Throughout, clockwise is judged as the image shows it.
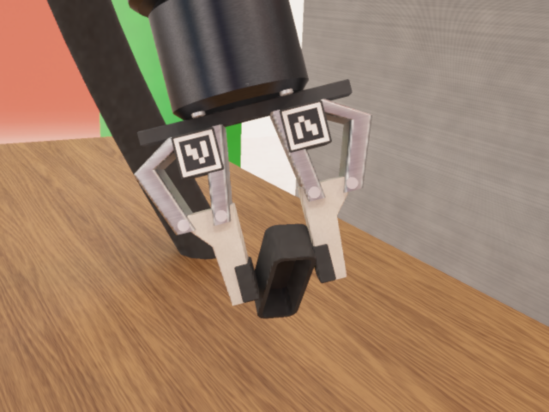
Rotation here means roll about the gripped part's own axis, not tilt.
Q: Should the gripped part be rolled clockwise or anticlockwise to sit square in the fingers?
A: anticlockwise
